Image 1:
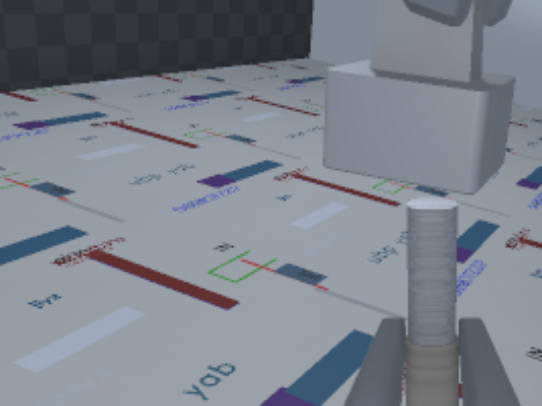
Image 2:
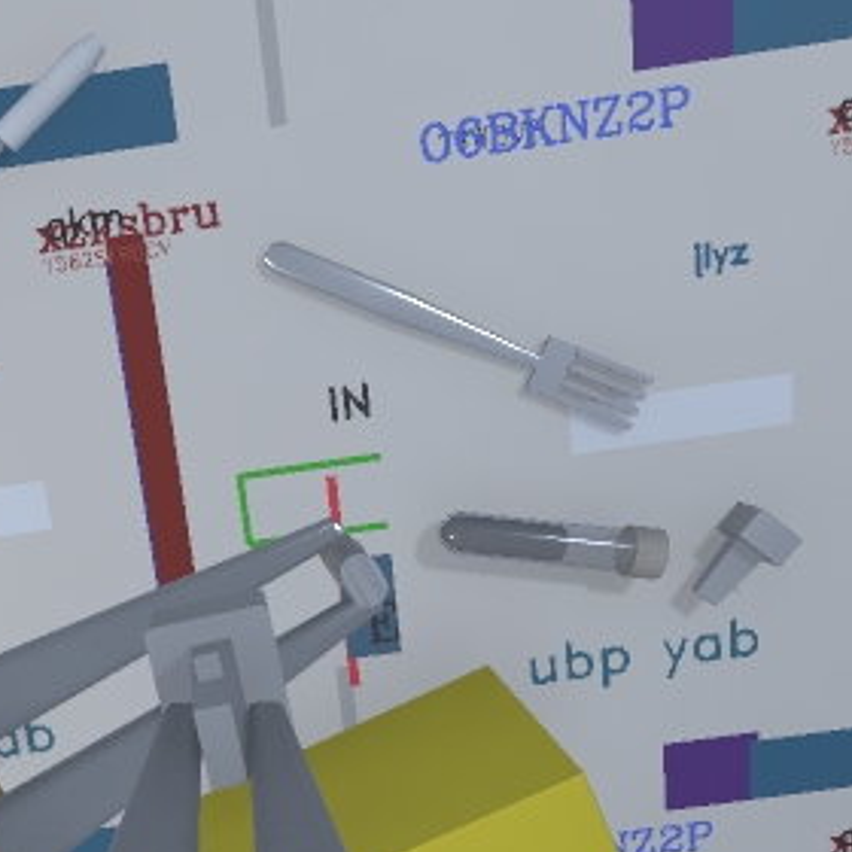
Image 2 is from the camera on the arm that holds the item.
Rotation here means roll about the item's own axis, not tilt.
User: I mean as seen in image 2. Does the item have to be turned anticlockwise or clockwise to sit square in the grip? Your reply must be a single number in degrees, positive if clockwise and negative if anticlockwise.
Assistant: 12
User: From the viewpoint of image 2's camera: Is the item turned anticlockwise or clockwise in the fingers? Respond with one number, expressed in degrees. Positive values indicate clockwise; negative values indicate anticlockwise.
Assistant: -12
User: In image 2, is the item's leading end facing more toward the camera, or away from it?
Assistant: away
